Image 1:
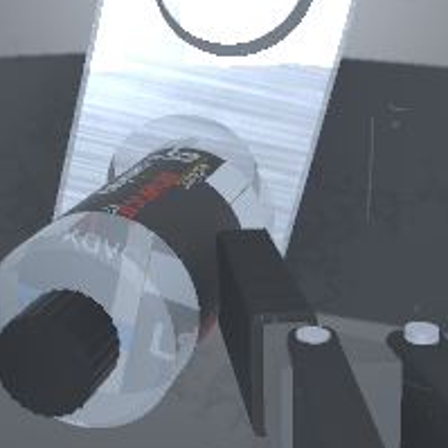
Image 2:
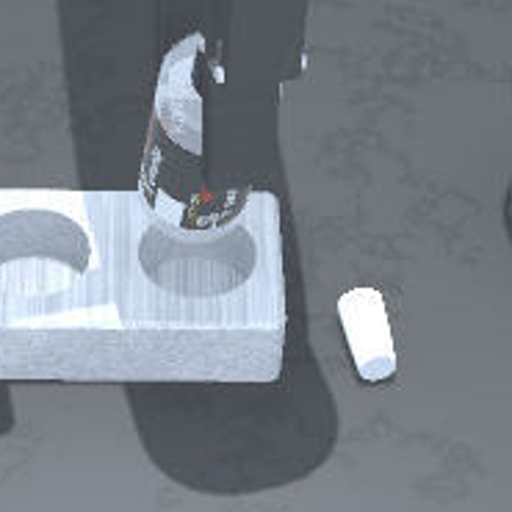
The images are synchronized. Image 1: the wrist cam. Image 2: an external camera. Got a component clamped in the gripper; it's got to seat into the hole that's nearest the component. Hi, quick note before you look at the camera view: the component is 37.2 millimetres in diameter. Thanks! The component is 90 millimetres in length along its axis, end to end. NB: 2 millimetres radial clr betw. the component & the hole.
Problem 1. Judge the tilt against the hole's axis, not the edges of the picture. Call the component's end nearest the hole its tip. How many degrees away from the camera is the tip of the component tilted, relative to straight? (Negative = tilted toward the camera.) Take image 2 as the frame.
16.2°
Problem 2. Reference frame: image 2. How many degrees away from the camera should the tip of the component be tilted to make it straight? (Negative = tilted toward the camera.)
-16.2°
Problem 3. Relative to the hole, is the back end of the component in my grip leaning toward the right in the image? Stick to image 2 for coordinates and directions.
Yes
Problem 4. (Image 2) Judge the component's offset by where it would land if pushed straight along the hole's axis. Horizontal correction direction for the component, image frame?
right
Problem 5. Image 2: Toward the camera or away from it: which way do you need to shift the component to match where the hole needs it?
Toward
